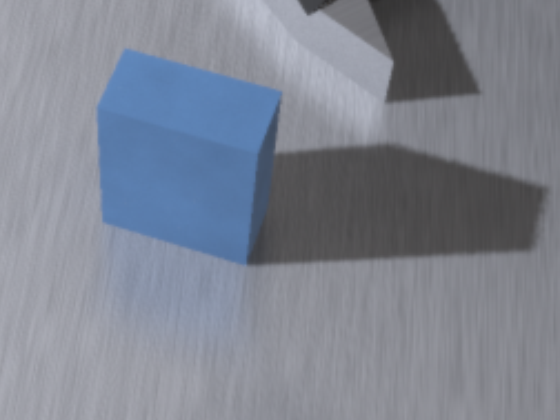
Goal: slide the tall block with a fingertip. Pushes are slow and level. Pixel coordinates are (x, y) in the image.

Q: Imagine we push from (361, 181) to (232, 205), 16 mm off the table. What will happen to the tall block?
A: It slides, and turns clockwise by about 10° (seen from above).
